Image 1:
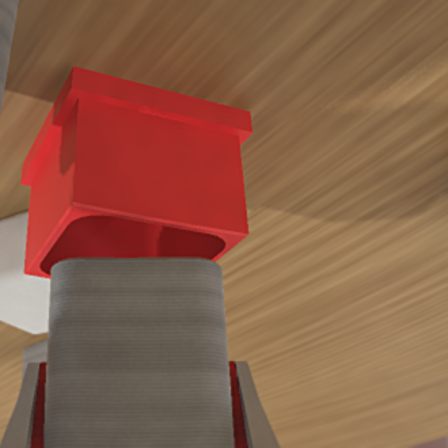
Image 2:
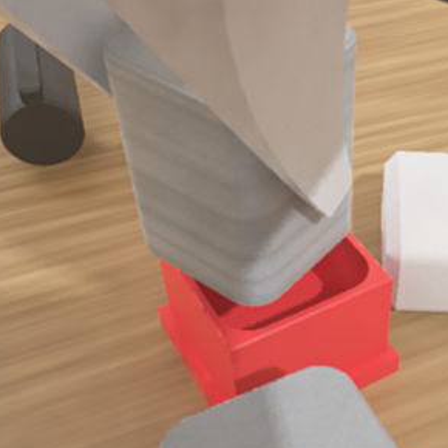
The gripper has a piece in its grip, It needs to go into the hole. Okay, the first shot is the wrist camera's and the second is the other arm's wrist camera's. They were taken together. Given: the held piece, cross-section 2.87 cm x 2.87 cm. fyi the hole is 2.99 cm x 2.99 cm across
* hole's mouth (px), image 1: [129, 258]
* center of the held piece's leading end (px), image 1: [136, 288]
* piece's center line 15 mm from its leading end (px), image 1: [137, 368]
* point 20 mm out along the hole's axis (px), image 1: [130, 359]
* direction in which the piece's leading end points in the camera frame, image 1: [-0.03, -0.78, 0.63]
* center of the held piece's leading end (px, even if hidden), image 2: [249, 234]
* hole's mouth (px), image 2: [271, 255]
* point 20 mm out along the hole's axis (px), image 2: [265, 171]
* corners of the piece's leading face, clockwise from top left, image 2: [138, 244], [242, 168], [356, 224], [258, 314]
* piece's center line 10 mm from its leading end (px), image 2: [245, 190]
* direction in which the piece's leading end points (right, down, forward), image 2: [-0.03, 0.71, 0.70]
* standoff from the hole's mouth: 8 mm
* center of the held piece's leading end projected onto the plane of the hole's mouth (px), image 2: [252, 264]
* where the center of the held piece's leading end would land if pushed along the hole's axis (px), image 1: [136, 249]
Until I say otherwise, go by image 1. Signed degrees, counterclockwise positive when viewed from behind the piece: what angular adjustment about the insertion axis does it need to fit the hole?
-22
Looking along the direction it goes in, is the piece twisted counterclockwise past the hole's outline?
Yes.
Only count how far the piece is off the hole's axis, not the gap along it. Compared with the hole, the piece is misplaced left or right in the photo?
Right
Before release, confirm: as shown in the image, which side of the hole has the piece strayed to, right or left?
Right
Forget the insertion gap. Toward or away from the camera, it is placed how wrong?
Too much toward the camera
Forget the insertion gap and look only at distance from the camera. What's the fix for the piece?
Move it away from the camera.
